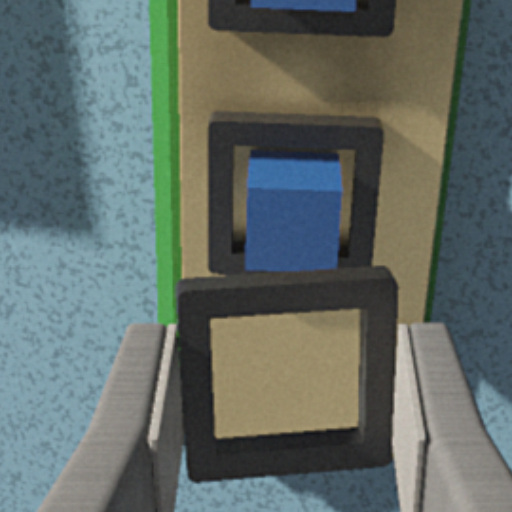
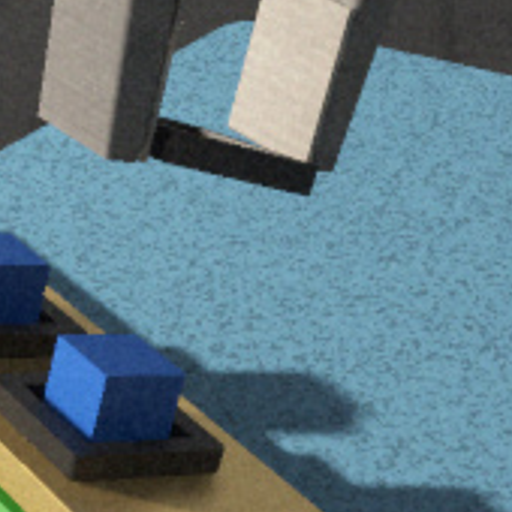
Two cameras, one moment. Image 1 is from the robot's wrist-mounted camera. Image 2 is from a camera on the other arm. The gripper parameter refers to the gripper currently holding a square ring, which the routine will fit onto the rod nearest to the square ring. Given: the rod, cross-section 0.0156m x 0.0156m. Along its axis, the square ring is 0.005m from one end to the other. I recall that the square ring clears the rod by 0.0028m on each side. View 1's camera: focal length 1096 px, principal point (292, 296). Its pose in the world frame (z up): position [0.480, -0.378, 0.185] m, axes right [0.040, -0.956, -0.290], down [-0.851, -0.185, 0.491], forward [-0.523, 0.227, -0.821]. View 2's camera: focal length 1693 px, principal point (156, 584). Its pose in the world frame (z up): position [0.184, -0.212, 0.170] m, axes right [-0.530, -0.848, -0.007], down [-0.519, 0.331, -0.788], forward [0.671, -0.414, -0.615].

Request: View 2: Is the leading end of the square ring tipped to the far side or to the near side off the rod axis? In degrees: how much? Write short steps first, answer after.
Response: If it were straight, the square ring would be seen about 76° from end-on
It's seen about 87° from end-on
Its rear end leans 87 - 76 = 11° to the far side, so its leading end points to the near side
Answer: near side, 11°
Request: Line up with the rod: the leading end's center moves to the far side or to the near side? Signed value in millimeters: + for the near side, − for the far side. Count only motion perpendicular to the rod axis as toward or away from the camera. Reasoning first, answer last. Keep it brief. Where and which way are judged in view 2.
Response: View 2: leading end at (181, 159), rod at (122, 354)
View 1: leading end at (285, 367), rod at (292, 231)
Let g be the gap along the axis, d the offset away from view 2's camera, and s the offset to the right in view 2
s ≈ 1.5 mm
In view 2 it looks 30.9 mm out along the axis: 0.93 g + 0.35 d = 30.9
In view 1 it looks 19.4 mm out along the axis: 0.47 g - 0.68 d + 0.56 s = 19.4
Solving: g = 34.5 mm, d = -3.4 mm
Answer: -3.4
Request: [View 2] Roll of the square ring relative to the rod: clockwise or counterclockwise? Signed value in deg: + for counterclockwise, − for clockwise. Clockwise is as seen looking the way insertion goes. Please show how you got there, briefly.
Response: Across its leading end, its midline runs from (105, 140) to (251, 176)
Matched to the rod, that would run from (102, 140) to (253, 177)
So it's rolled about 2° counterclockwise
Answer: 2
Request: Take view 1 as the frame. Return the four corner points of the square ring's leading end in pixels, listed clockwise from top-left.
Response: (174, 277), (391, 264), (385, 449), (185, 466)
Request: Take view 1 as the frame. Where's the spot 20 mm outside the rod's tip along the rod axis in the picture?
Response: (292, 293)
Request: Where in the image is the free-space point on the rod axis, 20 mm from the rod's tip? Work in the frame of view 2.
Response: (150, 239)
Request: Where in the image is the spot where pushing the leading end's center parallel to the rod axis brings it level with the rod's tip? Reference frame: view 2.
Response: (129, 364)
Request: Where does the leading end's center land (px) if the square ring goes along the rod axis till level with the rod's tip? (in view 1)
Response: (286, 250)
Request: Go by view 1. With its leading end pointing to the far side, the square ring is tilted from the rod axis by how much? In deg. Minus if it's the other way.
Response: 8
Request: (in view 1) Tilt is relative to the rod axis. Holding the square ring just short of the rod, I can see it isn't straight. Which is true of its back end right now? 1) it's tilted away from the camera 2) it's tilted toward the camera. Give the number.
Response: 2
